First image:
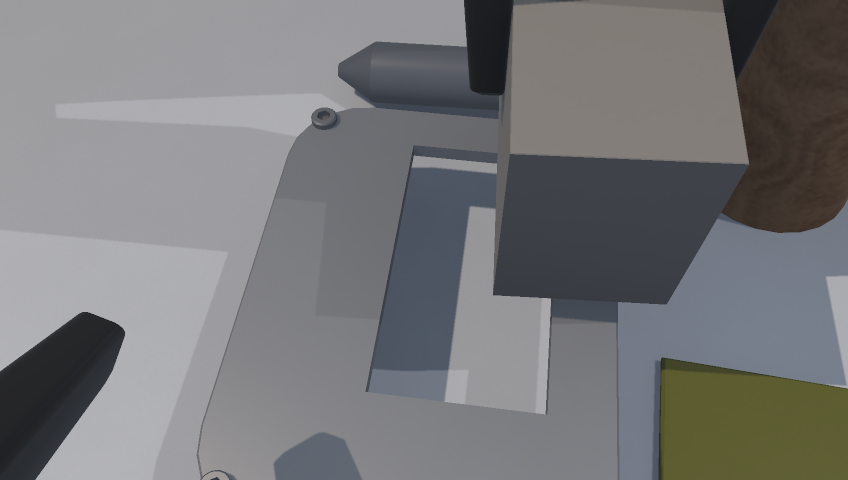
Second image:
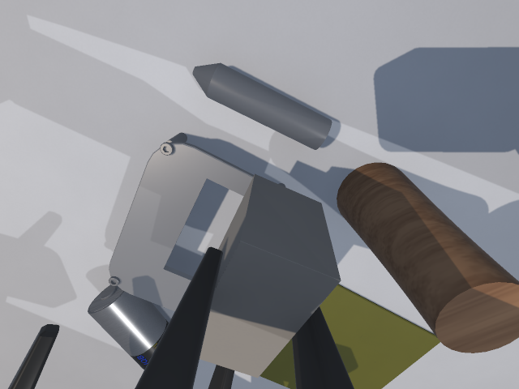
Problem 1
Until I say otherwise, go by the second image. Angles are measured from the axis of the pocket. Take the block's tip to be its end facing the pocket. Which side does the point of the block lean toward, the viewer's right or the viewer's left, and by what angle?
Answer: The viewer's right, 2°
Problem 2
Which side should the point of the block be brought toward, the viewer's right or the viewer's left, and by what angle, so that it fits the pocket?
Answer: The viewer's left, 2°
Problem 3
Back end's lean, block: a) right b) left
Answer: b
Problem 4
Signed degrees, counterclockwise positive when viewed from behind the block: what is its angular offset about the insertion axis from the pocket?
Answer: +4
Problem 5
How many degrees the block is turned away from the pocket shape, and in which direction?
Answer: 4° counterclockwise
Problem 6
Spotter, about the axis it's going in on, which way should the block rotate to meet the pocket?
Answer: Clockwise
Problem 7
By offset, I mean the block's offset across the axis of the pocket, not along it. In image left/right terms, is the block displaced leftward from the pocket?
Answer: No
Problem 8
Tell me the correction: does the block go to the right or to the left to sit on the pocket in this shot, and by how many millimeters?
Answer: To the left, 20.8 millimeters
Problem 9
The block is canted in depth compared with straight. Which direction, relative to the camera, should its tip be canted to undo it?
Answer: Away from the camera
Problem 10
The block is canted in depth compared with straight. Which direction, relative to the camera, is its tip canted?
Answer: Toward the camera
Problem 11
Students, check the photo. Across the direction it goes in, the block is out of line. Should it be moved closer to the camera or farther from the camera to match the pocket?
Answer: Farther
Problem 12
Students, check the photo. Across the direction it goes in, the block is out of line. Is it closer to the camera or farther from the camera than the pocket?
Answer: Closer
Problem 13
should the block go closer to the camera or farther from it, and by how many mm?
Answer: farther from the camera, 11.4 mm
